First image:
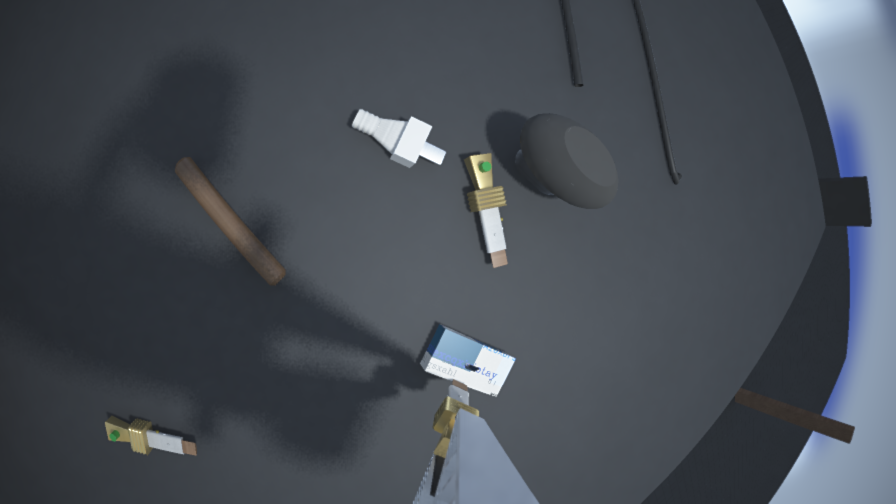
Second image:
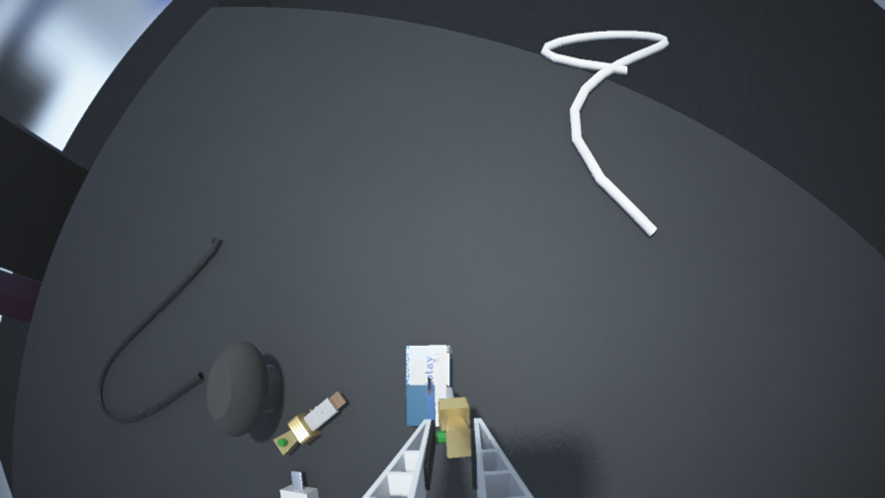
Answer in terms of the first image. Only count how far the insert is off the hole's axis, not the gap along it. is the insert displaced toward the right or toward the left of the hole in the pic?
toward the left
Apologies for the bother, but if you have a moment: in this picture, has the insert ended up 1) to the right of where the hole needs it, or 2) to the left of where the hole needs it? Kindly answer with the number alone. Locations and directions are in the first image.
2
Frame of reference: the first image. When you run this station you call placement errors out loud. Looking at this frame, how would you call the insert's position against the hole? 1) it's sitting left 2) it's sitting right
1
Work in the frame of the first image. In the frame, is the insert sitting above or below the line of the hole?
Below
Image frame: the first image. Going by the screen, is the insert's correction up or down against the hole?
The correction is up on the screen.
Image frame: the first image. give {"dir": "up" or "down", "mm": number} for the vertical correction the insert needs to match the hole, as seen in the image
{"dir": "up", "mm": 7.0}
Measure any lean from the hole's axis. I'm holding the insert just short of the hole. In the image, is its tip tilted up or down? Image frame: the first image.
Up
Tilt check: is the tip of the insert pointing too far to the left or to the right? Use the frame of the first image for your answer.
right
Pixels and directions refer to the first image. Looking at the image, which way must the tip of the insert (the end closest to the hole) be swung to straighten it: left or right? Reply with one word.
left
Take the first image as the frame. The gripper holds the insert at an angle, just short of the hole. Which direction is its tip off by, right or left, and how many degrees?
Right, 21.2 degrees
